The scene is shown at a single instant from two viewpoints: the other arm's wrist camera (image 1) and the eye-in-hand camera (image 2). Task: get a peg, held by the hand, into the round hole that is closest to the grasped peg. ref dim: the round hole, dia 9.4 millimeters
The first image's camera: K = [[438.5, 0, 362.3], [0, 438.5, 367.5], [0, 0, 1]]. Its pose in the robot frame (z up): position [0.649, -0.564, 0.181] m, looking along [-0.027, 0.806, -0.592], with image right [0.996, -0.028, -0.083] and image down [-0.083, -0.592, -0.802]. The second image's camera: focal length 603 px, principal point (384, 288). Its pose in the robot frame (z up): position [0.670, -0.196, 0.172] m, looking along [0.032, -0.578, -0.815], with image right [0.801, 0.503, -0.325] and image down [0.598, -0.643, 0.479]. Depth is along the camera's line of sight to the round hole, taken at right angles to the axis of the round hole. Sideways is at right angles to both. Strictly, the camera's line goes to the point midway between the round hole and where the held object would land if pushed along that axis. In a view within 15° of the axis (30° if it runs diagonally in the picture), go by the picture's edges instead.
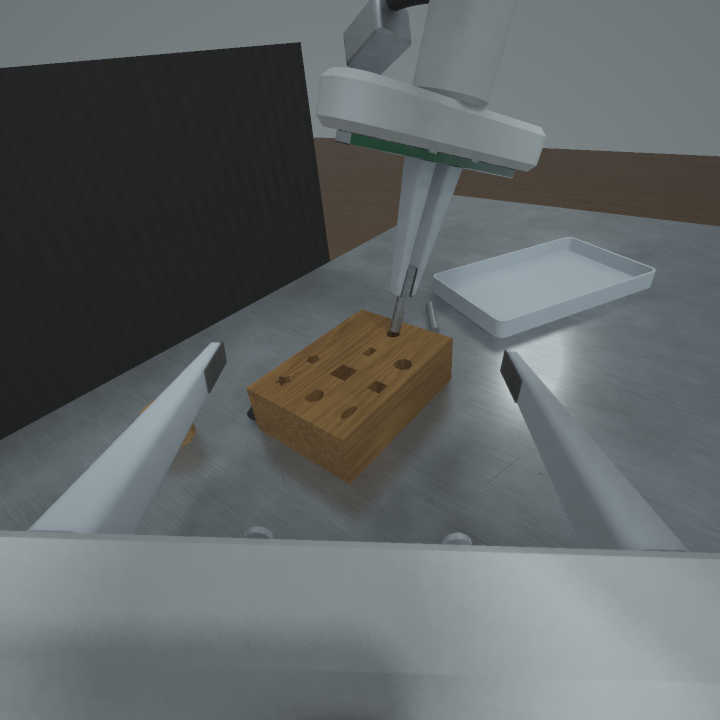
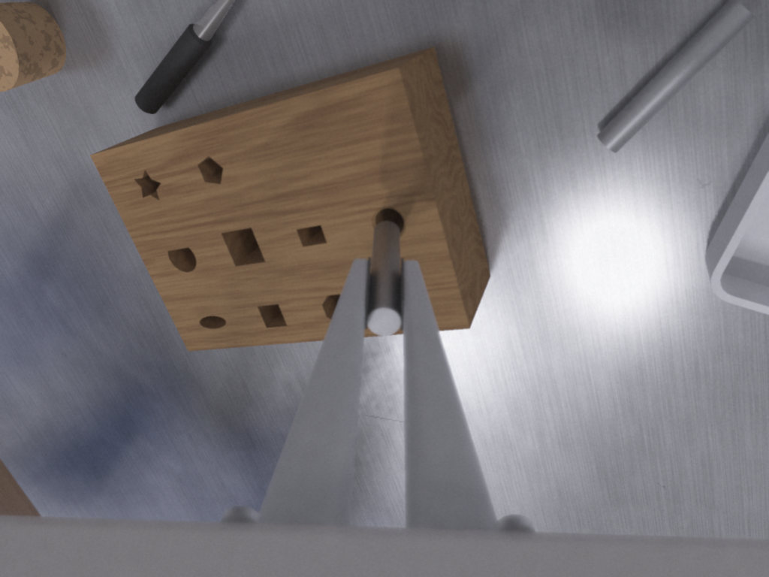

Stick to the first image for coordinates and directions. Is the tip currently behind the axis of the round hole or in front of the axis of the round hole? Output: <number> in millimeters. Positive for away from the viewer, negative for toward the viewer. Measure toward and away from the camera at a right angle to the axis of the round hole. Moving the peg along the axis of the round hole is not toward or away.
-1.2
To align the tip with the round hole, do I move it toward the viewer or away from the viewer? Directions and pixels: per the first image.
Away
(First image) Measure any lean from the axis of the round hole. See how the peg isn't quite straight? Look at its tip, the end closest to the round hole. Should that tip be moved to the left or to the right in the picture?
Right
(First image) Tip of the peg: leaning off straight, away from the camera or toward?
Toward
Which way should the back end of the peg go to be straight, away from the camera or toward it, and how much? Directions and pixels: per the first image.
Toward the camera, 10 degrees.
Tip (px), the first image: (394, 330)
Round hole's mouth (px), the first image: (393, 333)
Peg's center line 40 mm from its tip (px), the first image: (407, 277)
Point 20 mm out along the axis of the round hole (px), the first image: (391, 309)
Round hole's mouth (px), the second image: (388, 223)
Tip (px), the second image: (386, 232)
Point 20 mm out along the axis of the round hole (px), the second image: (366, 251)
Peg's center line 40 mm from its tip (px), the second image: (384, 304)
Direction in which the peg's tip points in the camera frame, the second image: [0.02, -0.52, 0.85]
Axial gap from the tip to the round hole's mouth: 3.2 mm
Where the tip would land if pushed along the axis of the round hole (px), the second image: (390, 228)
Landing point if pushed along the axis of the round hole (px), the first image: (395, 334)
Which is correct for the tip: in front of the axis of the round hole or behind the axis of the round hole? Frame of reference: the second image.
Behind
